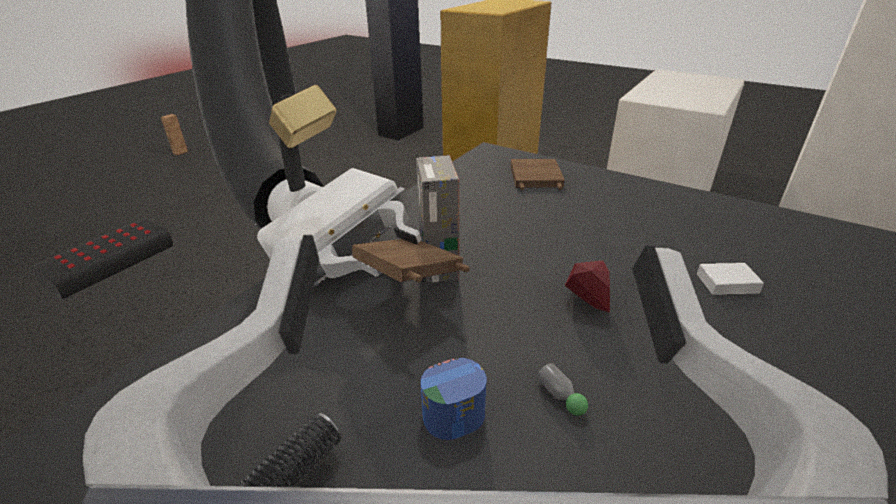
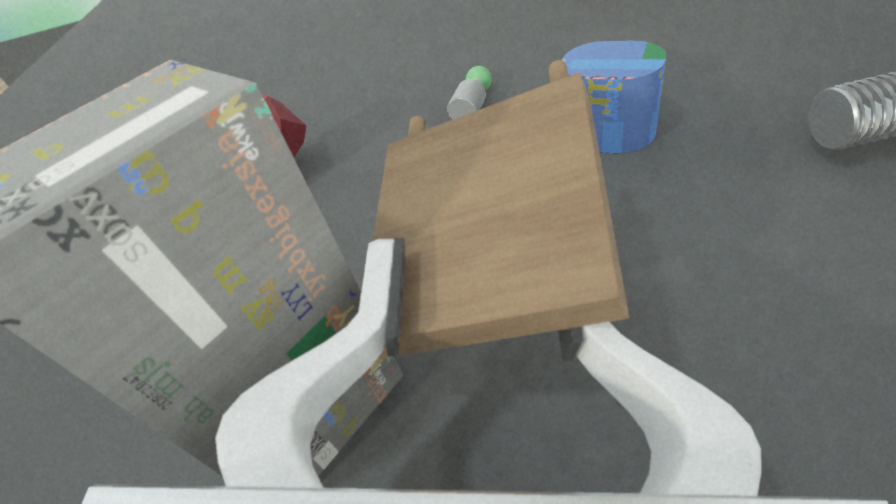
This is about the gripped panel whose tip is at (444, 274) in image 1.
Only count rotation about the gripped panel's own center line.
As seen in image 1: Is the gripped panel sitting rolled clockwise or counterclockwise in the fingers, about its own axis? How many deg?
clockwise, 30 deg
